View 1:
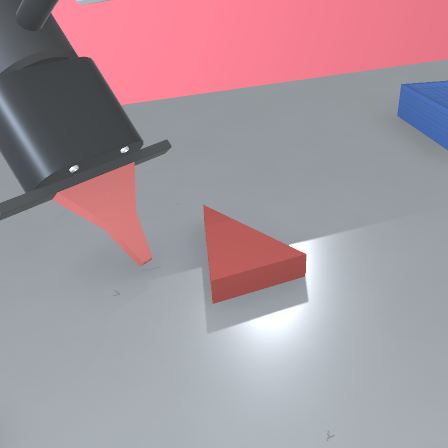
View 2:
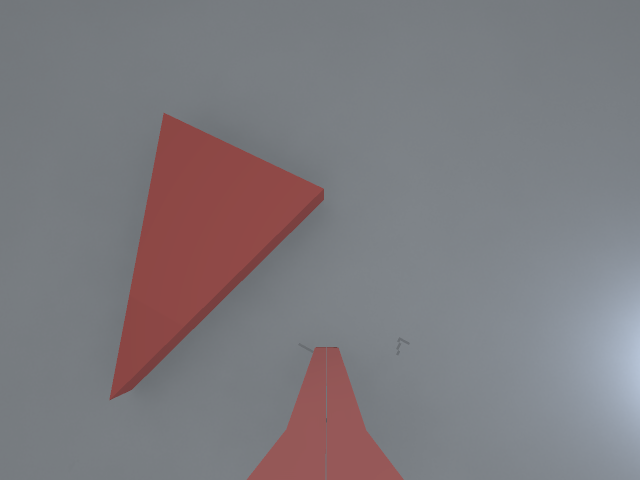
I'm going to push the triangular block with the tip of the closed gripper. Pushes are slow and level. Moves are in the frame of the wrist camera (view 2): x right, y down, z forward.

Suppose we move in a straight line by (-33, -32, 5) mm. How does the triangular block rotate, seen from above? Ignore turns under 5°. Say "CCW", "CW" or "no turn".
no turn

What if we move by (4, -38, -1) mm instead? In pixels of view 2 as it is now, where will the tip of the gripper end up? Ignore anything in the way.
(338, 227)

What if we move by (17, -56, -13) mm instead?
(389, 161)

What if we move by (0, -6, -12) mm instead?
(327, 343)
